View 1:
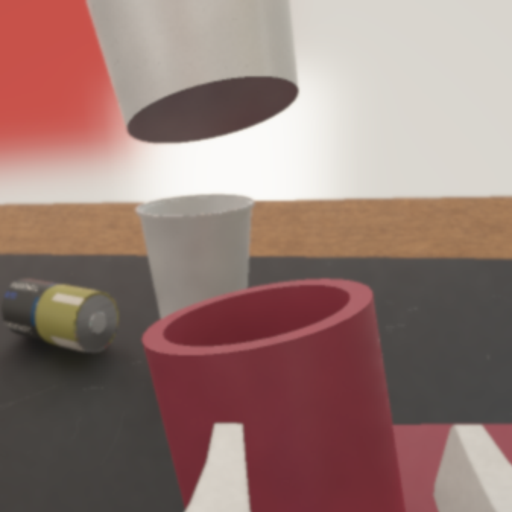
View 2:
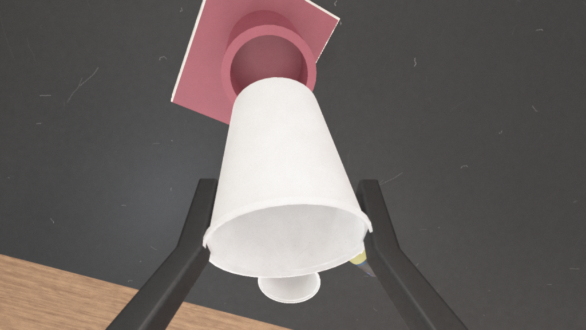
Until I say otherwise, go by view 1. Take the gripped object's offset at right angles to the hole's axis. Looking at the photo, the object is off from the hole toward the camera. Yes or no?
No
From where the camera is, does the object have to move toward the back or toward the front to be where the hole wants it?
front
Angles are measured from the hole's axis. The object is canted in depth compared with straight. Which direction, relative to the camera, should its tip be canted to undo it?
Away from the camera
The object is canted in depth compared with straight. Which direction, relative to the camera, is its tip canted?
Toward the camera
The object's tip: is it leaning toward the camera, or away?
toward
